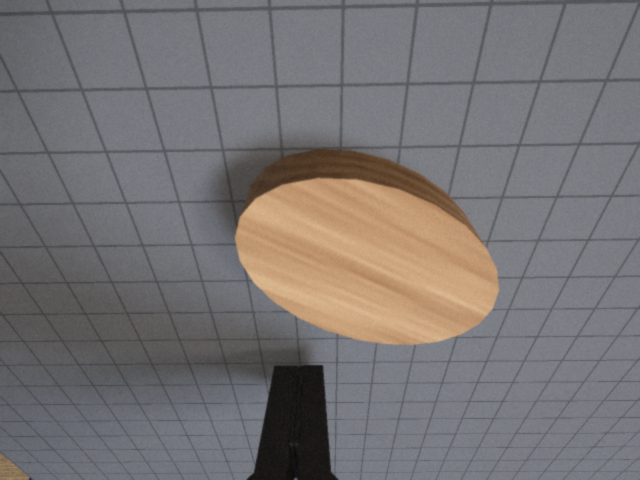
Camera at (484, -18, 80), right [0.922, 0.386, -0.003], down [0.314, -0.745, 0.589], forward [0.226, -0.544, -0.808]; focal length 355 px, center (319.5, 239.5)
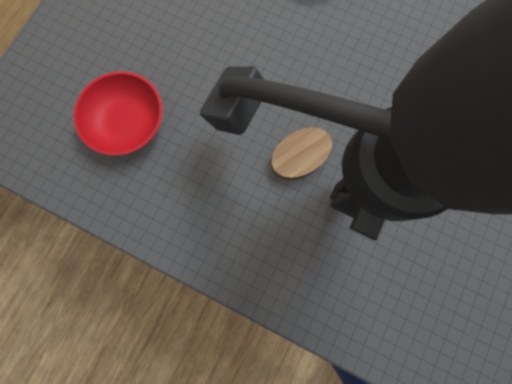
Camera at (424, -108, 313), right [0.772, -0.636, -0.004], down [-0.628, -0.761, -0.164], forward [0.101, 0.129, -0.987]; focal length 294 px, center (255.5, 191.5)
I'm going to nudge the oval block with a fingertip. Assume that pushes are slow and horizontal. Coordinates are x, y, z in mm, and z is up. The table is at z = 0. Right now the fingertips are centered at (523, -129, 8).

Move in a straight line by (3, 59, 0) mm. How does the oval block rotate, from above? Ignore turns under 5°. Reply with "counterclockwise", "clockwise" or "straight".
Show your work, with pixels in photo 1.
The push goes from (300, 384) to (386, 274).
In photo 1, it goes mostly up.
The center of mass is at (370, 256).
The push's line passes right of the center of mass.
Pushing up, right of the center of mass, turns it counterclockwise.
Answer: counterclockwise
